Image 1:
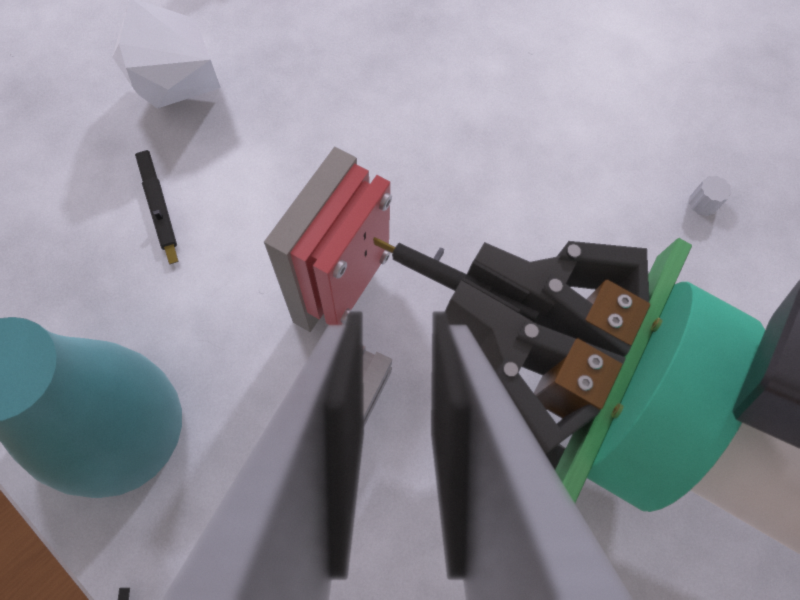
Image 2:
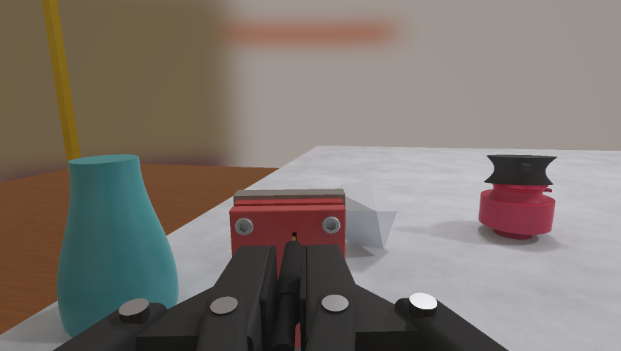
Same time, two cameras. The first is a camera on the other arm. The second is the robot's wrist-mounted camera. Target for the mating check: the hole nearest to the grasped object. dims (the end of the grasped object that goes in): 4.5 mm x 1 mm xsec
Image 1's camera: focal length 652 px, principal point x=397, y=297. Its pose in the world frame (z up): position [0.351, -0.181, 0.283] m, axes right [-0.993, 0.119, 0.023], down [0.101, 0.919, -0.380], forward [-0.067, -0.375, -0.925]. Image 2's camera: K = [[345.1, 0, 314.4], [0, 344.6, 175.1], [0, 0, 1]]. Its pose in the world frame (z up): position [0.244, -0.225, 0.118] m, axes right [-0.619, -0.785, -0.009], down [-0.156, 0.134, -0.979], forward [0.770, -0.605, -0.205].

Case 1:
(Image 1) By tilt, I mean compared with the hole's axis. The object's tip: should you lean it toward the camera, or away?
toward
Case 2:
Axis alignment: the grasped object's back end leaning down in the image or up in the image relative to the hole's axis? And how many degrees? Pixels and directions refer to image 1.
up, 2°
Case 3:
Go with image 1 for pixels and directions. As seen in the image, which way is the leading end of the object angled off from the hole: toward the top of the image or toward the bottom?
bottom
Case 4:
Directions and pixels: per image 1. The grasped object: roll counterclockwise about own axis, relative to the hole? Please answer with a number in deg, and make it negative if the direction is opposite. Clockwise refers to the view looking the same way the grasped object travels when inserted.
0
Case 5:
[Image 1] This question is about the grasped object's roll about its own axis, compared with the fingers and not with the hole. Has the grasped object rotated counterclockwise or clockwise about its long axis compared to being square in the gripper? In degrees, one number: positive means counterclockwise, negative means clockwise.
0
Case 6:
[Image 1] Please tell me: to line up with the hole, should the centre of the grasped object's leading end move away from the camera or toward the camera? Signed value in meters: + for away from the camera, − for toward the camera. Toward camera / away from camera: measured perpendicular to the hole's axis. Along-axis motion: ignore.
0.000
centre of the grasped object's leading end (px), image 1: x=374, y=240
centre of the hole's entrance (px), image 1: x=364, y=236
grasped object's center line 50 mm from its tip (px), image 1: x=496, y=300
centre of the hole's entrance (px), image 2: x=294, y=238
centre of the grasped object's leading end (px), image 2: x=294, y=242
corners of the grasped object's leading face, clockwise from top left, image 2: x=292, y=236, x=295, y=236, x=295, y=248, x=293, y=248
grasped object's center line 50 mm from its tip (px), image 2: x=287, y=316
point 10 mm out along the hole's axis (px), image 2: x=293, y=249
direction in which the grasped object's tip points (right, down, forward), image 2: [-0.03, -0.13, 0.99]
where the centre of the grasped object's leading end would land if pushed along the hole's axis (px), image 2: x=294, y=238
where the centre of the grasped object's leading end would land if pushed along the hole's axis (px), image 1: x=364, y=235
